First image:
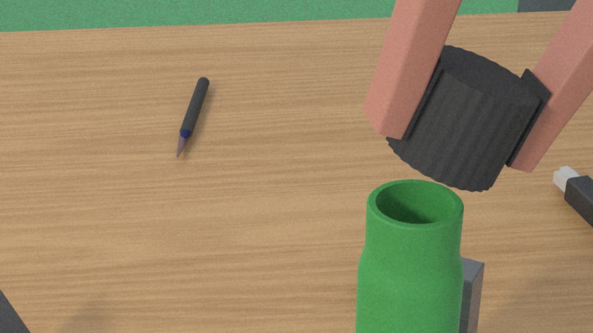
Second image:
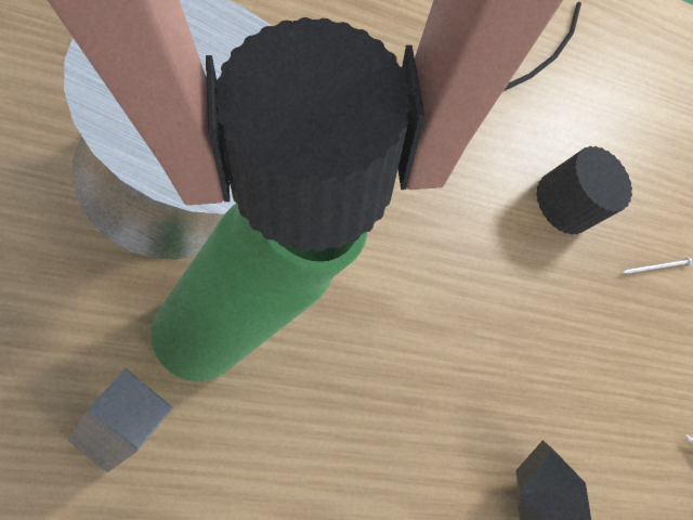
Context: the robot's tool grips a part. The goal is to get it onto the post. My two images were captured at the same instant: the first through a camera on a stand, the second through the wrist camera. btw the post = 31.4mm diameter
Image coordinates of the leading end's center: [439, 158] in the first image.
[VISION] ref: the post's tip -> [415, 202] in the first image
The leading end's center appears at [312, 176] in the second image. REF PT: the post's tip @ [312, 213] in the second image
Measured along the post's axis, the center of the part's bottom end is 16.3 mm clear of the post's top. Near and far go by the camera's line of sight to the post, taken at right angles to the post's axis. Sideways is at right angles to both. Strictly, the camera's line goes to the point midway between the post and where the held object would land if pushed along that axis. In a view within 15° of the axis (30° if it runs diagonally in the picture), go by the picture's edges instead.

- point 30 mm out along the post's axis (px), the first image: [420, 119]
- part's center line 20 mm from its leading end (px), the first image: [467, 104]
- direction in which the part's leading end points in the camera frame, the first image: [-0.37, 0.82, 0.43]
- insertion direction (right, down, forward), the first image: [0.00, 0.87, 0.49]
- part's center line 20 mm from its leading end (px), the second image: [313, 126]
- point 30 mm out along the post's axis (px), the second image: [365, 156]
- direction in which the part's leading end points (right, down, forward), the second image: [-0.05, 0.40, 0.92]
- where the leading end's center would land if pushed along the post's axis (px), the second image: [287, 206]
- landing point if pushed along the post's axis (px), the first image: [435, 201]
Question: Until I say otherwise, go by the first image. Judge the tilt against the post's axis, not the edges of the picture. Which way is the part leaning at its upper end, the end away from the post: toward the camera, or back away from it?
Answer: Back away from it
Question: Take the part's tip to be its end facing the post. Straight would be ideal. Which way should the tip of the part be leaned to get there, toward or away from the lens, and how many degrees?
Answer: Away from the lens, 6°
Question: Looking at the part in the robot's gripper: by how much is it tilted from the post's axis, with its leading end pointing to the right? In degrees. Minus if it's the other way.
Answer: -21
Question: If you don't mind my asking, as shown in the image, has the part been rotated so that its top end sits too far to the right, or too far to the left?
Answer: Its top end sits 21° too far to the right.
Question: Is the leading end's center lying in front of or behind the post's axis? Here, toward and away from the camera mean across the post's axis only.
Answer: behind
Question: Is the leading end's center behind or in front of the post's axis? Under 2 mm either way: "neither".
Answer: neither
